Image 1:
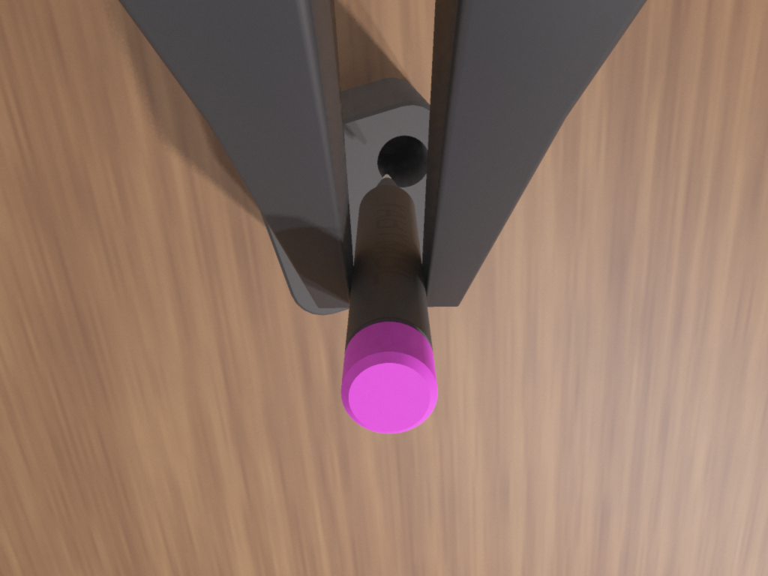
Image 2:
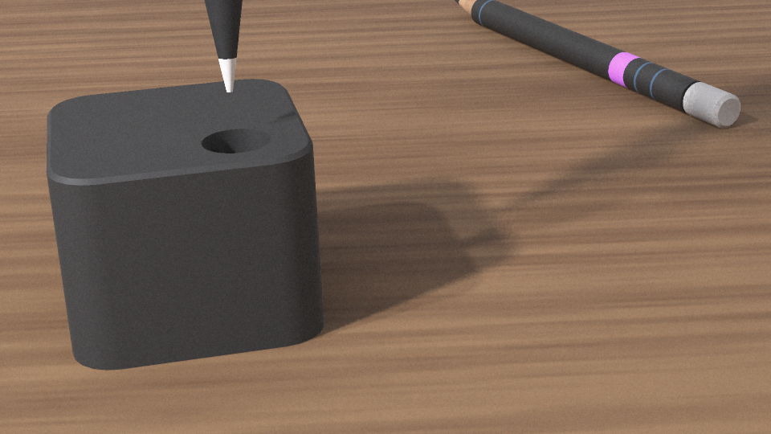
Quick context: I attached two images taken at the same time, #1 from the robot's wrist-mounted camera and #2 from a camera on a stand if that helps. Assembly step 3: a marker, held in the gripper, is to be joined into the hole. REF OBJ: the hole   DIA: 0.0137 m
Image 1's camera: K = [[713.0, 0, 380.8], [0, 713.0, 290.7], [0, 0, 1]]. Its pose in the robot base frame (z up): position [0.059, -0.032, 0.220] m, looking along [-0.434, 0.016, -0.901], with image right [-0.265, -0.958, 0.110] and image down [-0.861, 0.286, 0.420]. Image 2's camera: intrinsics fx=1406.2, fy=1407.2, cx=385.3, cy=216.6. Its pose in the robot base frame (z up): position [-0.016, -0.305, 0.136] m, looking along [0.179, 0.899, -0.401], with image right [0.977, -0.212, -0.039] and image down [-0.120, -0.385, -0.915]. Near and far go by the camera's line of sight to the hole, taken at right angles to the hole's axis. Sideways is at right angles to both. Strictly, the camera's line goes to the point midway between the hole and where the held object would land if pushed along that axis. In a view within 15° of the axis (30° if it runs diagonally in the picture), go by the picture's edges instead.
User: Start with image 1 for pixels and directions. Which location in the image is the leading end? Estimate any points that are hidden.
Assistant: [386, 176]
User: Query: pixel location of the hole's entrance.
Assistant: [403, 161]
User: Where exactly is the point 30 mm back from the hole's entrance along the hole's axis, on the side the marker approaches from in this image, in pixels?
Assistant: [422, 196]
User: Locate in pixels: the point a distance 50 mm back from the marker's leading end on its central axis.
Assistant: [387, 251]
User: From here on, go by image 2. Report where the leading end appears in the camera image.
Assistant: [229, 91]
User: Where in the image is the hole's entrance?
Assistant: [236, 140]
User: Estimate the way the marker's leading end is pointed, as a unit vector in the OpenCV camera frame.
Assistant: [0.03, 0.96, 0.29]
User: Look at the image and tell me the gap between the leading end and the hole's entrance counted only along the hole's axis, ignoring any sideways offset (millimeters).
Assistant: 8.4 mm
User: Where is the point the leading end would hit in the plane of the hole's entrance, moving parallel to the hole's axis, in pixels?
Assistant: [233, 131]
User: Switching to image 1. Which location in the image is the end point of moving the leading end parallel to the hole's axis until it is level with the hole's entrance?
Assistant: [383, 167]
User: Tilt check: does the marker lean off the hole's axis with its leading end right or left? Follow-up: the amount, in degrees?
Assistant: right, 6°
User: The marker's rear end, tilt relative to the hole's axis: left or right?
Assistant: left
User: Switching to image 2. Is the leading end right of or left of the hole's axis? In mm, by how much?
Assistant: left, 0.4 mm
